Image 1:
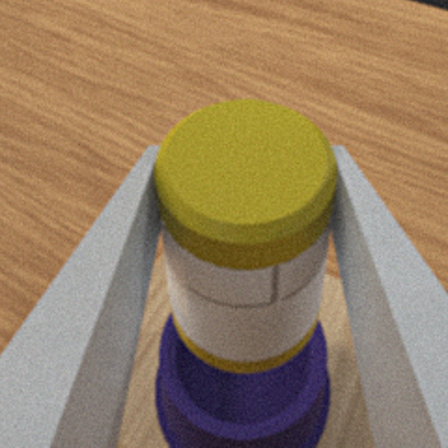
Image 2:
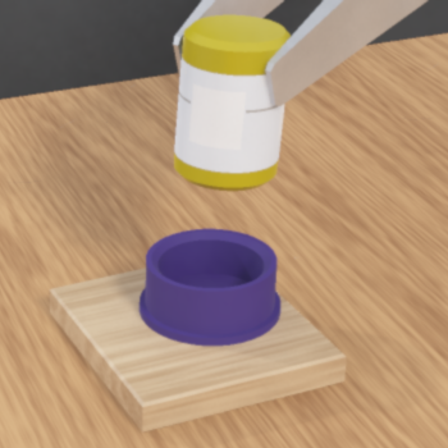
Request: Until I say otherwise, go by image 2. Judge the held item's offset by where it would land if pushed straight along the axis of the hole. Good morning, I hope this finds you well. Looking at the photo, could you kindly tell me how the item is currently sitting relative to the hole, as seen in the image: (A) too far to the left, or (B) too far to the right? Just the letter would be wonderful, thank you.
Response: B
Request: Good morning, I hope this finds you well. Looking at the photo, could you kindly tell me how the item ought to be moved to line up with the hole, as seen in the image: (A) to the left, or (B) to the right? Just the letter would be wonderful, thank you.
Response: A
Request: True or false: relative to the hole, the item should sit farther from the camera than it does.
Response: False
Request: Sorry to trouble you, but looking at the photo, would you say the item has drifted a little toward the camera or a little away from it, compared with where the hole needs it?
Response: away
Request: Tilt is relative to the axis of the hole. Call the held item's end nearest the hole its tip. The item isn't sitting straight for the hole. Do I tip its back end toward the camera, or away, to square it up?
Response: Toward
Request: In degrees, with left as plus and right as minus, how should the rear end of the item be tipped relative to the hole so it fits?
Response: +3°
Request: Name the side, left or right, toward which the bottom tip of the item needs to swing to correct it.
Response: right
